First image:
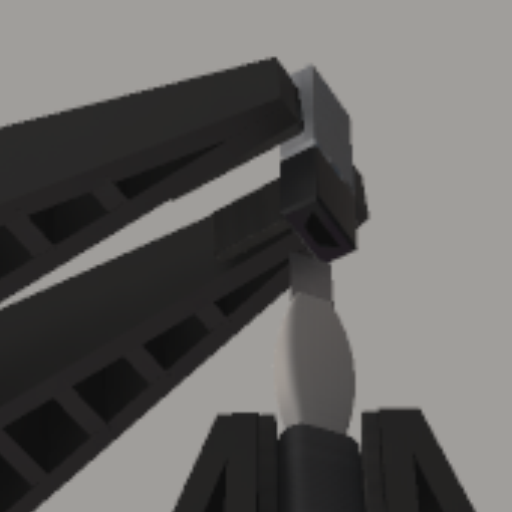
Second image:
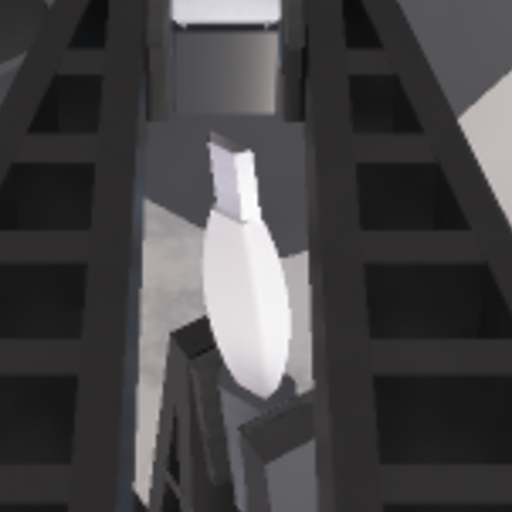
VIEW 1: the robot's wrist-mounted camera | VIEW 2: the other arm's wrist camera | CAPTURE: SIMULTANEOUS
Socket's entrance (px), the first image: [319, 233]
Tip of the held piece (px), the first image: [308, 261]
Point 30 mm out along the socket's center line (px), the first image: [327, 447]
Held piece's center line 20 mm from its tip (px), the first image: [314, 383]
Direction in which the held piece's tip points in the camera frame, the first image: [-0.05, -0.58, 0.81]
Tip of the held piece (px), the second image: [226, 144]
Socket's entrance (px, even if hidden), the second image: [225, 98]
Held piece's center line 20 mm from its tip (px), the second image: [247, 311]
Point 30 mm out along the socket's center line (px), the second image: [225, 365]
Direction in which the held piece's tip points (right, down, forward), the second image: [-0.09, -0.83, -0.56]
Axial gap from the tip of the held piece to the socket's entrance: 3.6 mm
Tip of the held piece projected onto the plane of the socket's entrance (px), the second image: [226, 109]
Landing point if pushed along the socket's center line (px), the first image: [307, 238]
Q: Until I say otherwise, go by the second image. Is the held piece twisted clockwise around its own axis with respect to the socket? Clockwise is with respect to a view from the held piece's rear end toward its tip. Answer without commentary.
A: No
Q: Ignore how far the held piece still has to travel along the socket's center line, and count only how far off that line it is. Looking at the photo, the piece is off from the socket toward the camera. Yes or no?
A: Yes
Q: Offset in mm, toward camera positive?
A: 1.4 mm
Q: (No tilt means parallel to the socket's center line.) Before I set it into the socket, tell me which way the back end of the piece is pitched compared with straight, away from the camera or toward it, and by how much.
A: Away from the camera by 4°
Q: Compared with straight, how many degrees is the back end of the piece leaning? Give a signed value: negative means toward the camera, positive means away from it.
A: +4°
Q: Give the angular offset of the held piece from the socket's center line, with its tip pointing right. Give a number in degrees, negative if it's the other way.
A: -5
